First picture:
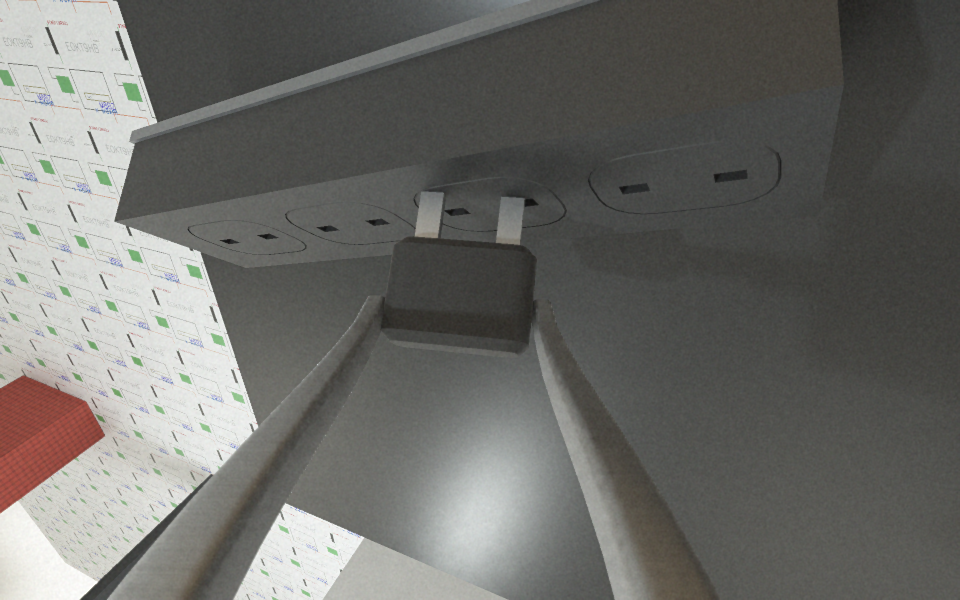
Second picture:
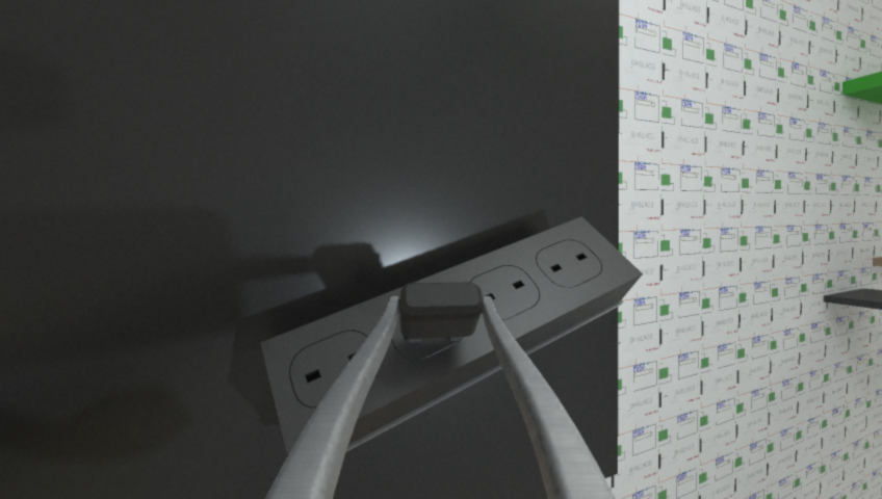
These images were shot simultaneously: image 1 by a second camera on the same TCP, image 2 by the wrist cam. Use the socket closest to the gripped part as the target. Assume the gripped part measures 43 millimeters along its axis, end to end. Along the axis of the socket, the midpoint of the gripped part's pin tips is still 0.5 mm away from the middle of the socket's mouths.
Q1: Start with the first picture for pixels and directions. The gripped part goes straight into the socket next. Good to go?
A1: No. Turn the gripped part 23° counterclockwise, as seen from its tail end. Shift the gripped part 4.9 mm right and 8.0 mm away from the camera. Then push it straight in.
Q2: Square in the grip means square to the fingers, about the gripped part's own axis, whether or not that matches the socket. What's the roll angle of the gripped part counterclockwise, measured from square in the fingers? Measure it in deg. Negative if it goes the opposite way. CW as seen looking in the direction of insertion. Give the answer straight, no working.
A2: 5
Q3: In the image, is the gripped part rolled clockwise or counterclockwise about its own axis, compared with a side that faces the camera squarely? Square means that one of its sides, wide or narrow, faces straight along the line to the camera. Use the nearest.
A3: counterclockwise
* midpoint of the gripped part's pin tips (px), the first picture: [473, 196]
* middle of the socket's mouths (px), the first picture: [489, 207]
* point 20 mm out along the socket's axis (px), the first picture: [483, 273]
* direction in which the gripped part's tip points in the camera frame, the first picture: [0.11, -0.97, 0.22]
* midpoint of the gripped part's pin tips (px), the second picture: [435, 338]
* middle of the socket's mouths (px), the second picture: [427, 325]
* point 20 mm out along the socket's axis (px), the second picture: [428, 306]
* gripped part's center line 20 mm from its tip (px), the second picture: [438, 319]
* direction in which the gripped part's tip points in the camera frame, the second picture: [-0.09, 0.65, 0.75]
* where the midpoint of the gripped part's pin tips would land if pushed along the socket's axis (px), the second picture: [435, 339]
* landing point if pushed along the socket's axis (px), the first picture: [473, 194]
